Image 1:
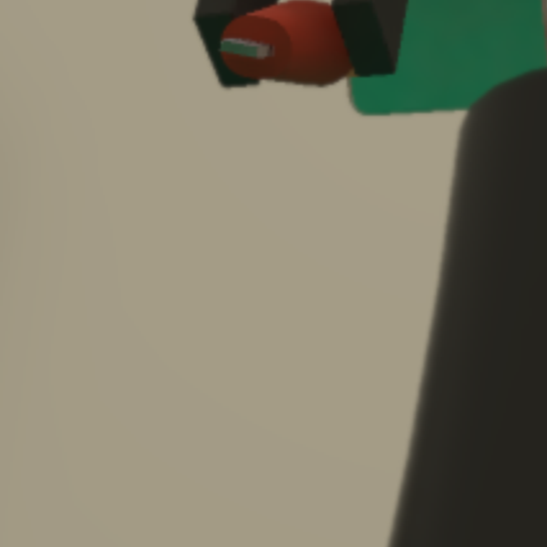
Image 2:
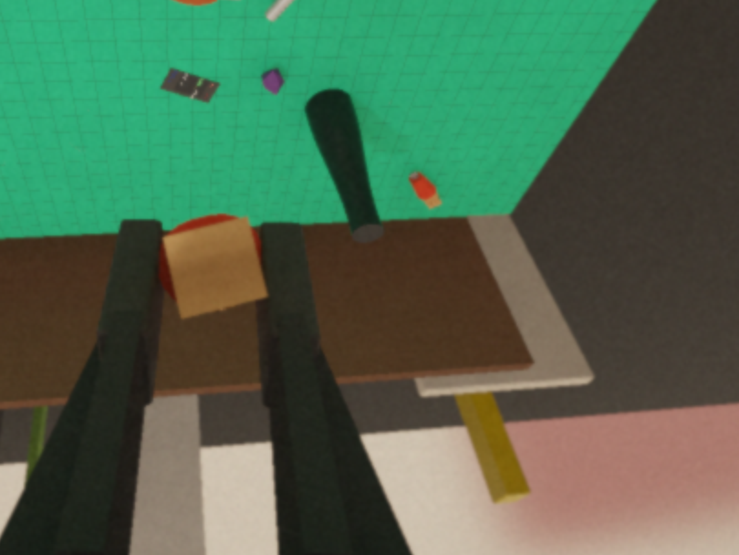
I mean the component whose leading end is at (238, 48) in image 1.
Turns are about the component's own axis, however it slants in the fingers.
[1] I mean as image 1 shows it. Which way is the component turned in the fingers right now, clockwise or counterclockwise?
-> clockwise
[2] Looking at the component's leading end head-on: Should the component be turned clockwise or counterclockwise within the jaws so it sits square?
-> counterclockwise
